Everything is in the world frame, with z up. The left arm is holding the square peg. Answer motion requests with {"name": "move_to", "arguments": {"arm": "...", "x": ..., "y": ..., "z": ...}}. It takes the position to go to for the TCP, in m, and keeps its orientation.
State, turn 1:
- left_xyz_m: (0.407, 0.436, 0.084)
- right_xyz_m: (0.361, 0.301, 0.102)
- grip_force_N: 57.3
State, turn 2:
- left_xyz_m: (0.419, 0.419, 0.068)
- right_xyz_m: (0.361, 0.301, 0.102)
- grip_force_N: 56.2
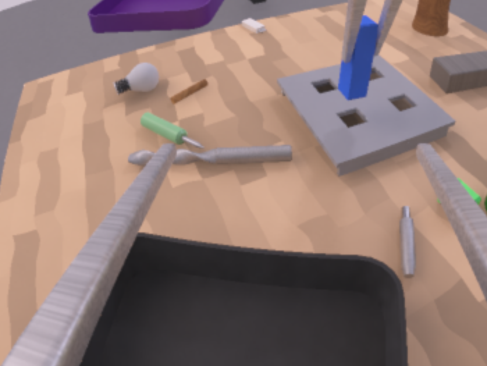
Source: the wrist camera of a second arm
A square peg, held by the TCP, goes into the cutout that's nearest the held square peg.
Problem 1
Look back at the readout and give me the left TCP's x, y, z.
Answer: (0.419, 0.419, 0.068)
